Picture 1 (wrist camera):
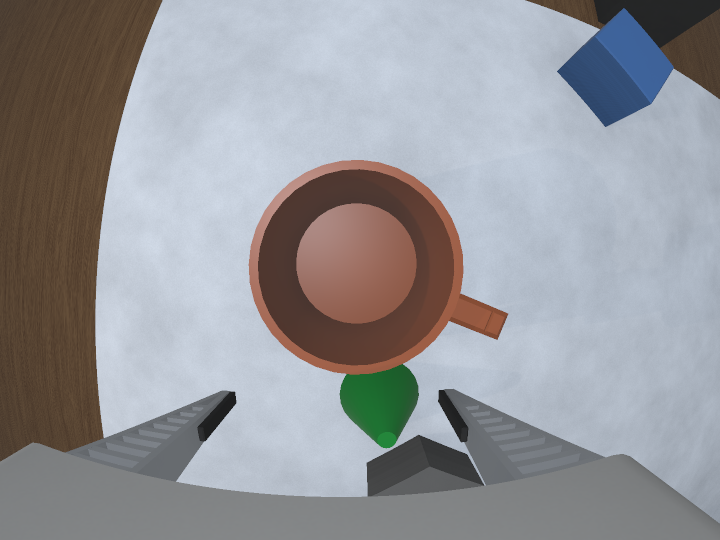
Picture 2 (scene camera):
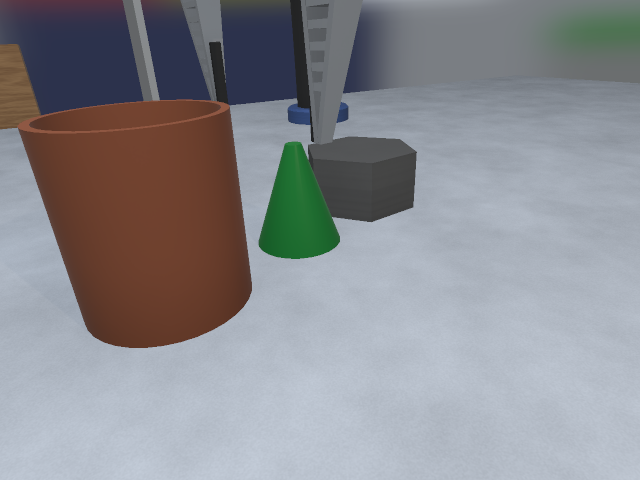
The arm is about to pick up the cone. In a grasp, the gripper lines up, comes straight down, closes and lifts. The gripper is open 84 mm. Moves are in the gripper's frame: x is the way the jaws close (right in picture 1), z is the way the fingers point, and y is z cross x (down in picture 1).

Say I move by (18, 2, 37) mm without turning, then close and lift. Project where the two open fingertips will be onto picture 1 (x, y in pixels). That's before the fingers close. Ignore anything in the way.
(292, 374) and (455, 370)

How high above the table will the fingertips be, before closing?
37 mm

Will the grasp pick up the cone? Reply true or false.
false

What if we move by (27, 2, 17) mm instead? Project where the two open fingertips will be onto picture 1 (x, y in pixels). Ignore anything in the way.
(304, 388) and (485, 381)

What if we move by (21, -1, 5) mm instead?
(286, 391) and (482, 384)

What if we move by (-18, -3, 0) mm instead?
(197, 387) and (394, 391)

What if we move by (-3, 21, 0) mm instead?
(236, 439) and (430, 439)

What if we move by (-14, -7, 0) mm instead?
(203, 379) and (403, 381)

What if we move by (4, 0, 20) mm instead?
(258, 382) and (437, 379)
